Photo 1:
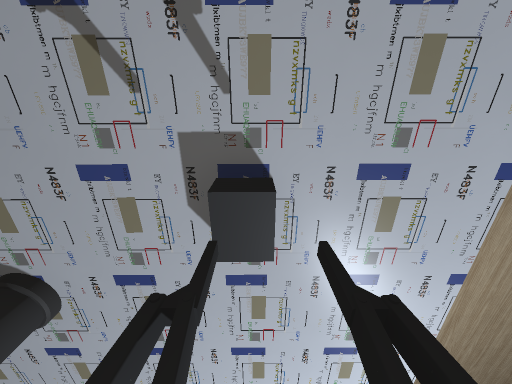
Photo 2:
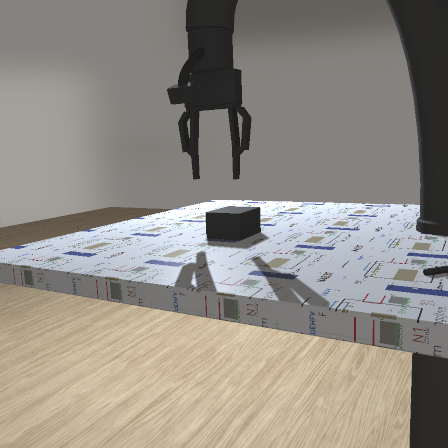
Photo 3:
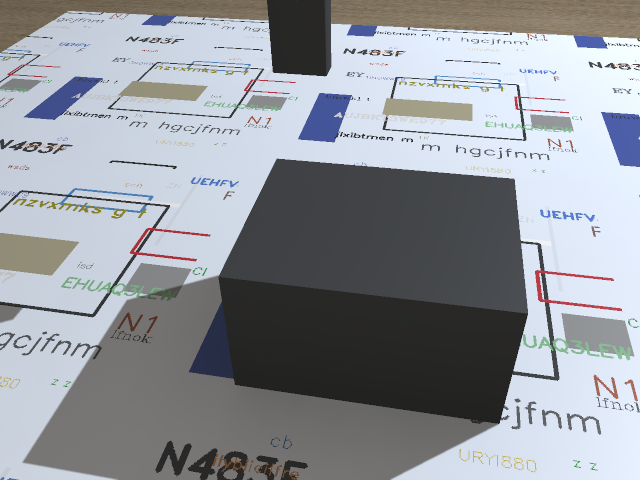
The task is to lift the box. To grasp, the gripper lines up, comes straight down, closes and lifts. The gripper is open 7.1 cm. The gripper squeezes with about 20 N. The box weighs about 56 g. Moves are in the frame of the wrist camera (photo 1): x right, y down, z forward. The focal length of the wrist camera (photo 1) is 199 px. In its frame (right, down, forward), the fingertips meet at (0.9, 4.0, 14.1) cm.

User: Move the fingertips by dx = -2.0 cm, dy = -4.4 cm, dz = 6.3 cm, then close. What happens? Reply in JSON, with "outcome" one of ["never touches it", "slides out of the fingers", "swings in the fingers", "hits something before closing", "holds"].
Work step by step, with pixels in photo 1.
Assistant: Open fingertips: (210, 187) and (279, 188)
Their height above the table: 2.2 cm
Way in: clear.
The fingers overlap it by 2.2 cm from their tips.
Width at the pads: 6.2 cm
Once gripped, the pads press on it head-on.
Weight: about 56 g
Center of mass: (244, 218), 3.8 cm horizontally from the middle of where it's gripped
The pads can hold that.
Answer: {"outcome": "holds"}

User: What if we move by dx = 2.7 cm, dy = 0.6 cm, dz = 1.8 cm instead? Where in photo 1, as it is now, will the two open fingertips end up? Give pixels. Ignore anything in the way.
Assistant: (256, 248) and (345, 249)

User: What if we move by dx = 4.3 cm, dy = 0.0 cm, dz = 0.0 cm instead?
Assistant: (279, 247) and (379, 248)

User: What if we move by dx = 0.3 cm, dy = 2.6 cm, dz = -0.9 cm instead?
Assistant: (220, 290) and (327, 291)

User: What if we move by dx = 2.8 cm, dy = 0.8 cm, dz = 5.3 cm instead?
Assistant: (257, 240) and (329, 241)
